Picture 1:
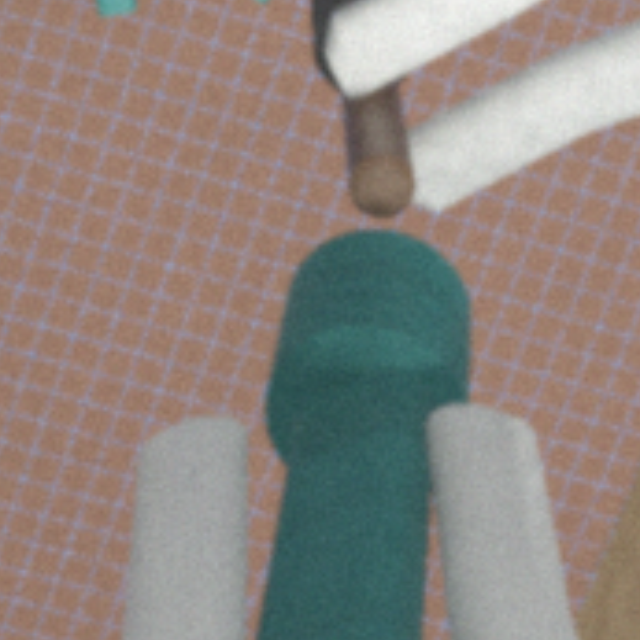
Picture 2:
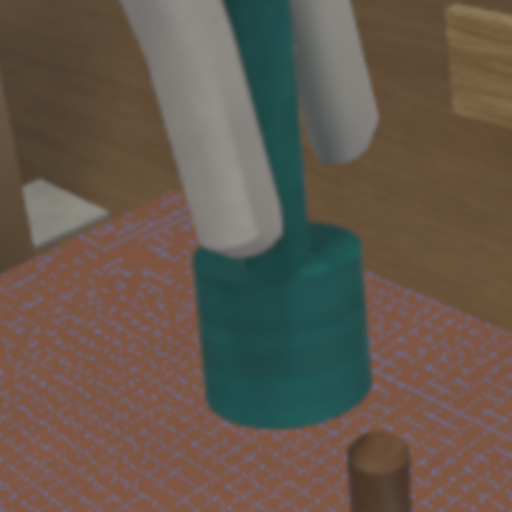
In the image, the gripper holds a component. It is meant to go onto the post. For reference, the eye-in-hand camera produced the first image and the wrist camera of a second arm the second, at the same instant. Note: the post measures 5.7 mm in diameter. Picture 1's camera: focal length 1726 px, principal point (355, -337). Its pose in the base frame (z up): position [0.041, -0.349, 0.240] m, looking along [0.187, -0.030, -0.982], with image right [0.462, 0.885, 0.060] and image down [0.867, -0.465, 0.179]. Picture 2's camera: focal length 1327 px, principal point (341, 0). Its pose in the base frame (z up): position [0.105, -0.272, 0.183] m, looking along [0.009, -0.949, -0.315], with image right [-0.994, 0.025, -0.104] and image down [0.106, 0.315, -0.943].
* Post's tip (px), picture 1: (382, 189)
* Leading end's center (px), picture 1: (378, 310)
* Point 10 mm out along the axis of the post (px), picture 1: (390, 244)
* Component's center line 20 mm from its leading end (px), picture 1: (358, 476)
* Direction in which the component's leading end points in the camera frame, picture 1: [0.08, -0.22, 0.97]
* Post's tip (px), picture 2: (378, 445)
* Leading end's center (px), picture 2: (289, 390)
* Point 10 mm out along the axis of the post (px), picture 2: (374, 349)
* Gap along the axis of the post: 3 mm
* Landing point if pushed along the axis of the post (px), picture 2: (291, 418)
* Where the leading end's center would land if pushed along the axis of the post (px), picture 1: (376, 293)
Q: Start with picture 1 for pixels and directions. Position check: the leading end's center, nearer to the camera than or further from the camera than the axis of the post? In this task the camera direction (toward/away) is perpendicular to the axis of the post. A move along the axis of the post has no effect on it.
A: Further
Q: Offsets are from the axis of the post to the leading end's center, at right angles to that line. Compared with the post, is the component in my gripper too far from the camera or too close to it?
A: It's too far from the camera.
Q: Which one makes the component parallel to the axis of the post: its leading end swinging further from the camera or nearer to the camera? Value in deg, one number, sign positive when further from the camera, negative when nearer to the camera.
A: 5
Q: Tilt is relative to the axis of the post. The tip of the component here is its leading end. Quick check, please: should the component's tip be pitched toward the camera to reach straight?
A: No
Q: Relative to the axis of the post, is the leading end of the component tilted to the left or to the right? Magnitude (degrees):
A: 8° right
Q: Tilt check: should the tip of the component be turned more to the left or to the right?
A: left
